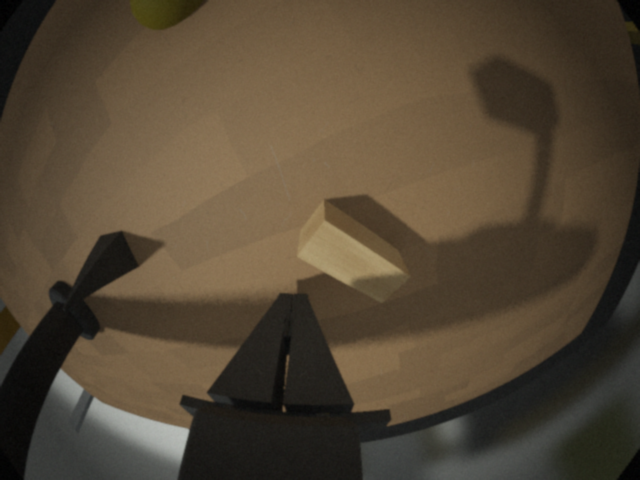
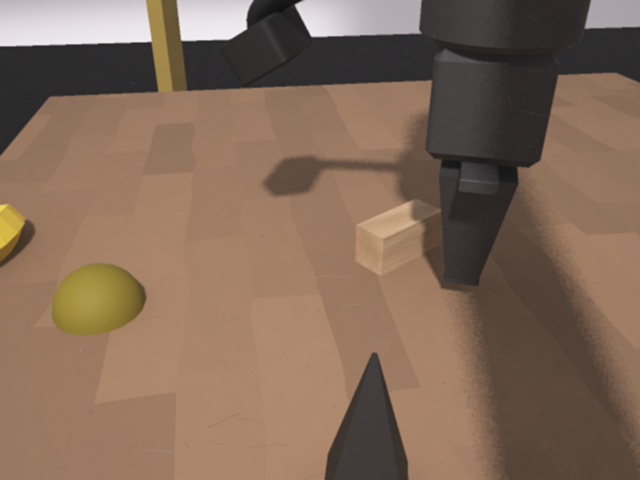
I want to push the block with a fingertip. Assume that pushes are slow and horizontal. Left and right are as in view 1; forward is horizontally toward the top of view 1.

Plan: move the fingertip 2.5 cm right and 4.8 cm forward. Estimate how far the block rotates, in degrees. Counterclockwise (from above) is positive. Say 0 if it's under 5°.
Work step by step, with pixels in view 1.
The push goes from (294, 304) to (338, 236).
In view 1, it goes mostly up.
The center of mass is at (354, 252).
The push's line passes left of the center of mass.
Pushing up, left of the center of mass, turns it clockwise.
Answer: -47

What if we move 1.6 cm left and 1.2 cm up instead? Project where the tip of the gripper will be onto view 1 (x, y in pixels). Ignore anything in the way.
(265, 318)

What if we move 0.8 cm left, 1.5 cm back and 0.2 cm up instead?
(283, 321)

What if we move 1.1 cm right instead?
(311, 304)

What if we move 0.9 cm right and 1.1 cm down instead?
(309, 292)
